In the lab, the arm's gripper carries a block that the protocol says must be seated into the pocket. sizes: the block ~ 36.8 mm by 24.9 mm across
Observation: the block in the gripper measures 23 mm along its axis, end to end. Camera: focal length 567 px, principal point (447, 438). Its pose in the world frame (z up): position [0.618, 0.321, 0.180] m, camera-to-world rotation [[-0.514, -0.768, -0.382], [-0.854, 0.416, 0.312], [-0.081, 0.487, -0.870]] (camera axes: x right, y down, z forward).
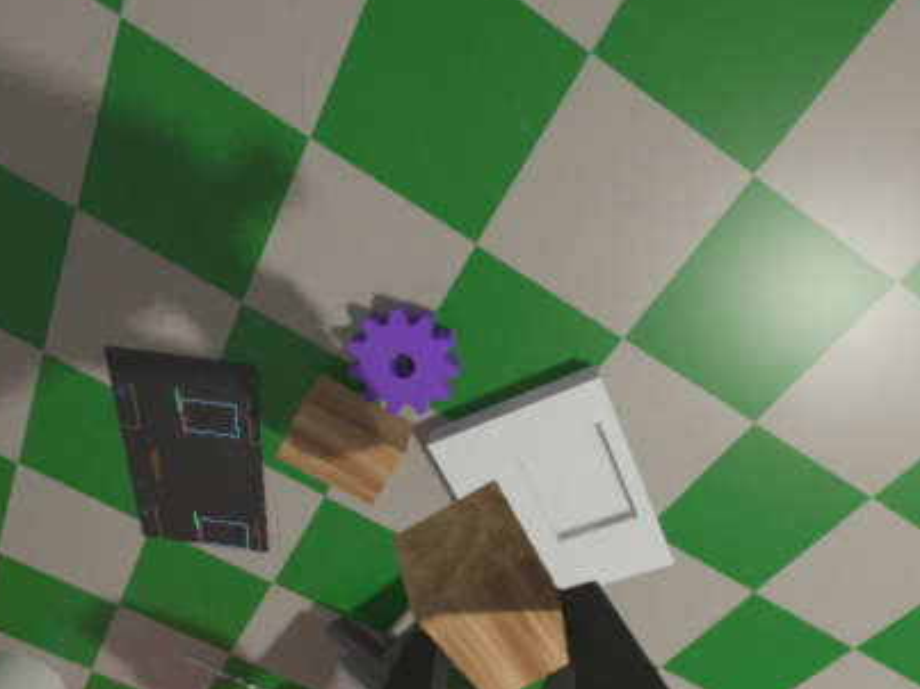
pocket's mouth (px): (577, 485)
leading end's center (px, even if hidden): (477, 556)
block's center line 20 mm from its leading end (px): (507, 626)
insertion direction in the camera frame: [0.08, -0.49, 0.87]
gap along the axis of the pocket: 69.5 mm
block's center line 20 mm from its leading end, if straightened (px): (473, 624)
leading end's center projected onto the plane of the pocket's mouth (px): (484, 417)
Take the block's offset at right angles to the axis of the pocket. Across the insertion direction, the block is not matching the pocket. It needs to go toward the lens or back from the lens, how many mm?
Back from the lens, 30.5 mm.
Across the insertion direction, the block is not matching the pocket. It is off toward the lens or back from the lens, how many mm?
Toward the lens, 30.5 mm.
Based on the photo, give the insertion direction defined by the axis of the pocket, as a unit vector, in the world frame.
[0.00, 0.00, -1.00]
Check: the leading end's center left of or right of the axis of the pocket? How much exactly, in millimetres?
left, 29.3 mm
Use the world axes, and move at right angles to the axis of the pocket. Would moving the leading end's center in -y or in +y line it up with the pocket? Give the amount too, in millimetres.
-y, 15.6 mm
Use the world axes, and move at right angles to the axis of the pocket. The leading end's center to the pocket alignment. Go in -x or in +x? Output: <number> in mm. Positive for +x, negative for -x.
-39.3
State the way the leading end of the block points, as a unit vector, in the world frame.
[0.23, 0.26, -0.94]
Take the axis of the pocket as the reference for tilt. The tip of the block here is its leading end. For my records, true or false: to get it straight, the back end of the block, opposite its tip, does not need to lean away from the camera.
True
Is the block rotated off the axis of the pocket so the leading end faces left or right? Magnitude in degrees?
left, 19 deg
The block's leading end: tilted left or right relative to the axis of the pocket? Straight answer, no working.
left
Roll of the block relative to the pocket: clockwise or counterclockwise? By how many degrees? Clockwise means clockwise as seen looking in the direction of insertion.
0 deg
